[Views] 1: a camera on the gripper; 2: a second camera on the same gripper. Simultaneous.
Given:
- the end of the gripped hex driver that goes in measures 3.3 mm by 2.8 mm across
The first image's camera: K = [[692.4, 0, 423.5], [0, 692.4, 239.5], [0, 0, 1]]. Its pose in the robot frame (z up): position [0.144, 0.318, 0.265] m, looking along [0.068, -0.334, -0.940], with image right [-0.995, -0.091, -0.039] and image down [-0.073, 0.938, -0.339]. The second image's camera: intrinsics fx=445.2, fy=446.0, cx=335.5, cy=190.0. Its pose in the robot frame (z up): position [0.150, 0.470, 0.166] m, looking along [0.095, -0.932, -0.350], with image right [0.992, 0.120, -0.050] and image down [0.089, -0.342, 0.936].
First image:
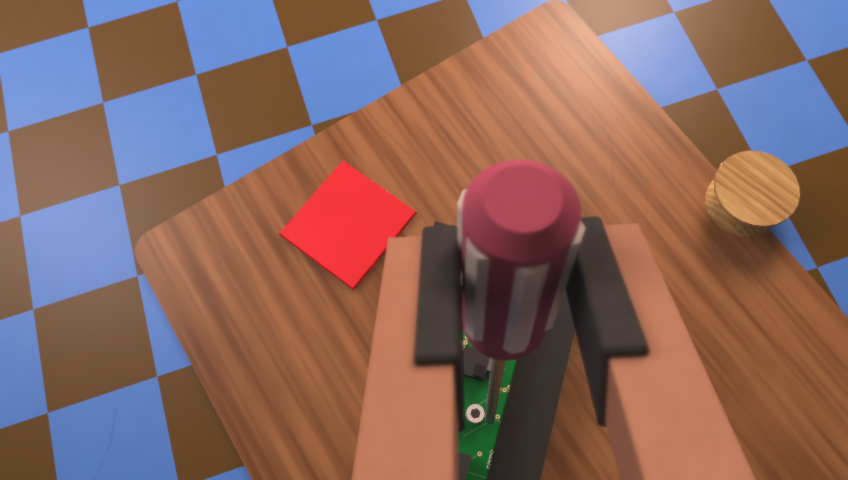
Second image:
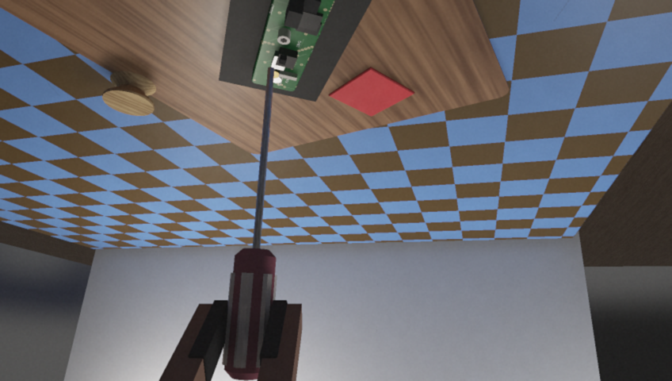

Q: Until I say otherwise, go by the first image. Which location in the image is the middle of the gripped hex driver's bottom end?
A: [489, 419]
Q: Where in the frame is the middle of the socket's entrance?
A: [475, 413]
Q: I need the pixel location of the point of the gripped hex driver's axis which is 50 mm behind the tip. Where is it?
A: [496, 371]
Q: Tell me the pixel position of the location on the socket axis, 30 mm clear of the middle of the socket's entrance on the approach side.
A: [478, 402]
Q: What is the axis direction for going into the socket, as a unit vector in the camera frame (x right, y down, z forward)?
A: [0.04, 0.34, 0.94]
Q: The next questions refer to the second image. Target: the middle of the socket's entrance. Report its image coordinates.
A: [283, 40]
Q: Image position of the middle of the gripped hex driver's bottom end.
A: [271, 68]
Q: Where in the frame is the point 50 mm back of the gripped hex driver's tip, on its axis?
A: [262, 174]
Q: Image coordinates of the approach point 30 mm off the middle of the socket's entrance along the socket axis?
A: [277, 94]
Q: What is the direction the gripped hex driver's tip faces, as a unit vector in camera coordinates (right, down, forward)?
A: [0.04, -0.98, 0.22]
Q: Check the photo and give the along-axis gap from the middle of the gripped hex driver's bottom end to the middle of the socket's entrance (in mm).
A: 19 mm
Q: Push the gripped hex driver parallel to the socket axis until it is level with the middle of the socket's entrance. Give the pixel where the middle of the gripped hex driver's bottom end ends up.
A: [275, 34]
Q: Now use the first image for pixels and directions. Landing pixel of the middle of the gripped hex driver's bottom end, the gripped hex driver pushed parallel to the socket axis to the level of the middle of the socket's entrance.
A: [486, 424]
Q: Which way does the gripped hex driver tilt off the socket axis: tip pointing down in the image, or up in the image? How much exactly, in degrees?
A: down, 8°
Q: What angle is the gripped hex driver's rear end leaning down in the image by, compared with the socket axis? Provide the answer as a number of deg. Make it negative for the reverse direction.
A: -8
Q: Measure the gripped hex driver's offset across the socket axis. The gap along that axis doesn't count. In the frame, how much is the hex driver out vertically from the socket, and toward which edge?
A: 4 mm, toward the bottom edge
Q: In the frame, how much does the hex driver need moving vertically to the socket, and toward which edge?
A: 4 mm, toward the top edge
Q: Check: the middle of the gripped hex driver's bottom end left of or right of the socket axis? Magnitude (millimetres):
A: right, 4 mm
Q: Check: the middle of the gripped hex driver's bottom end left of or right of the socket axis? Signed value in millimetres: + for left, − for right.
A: -4
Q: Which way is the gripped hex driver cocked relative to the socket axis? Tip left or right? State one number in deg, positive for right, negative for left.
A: 1
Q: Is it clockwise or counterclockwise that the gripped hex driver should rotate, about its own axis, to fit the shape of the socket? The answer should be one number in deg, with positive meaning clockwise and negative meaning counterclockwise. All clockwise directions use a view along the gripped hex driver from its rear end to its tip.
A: 18
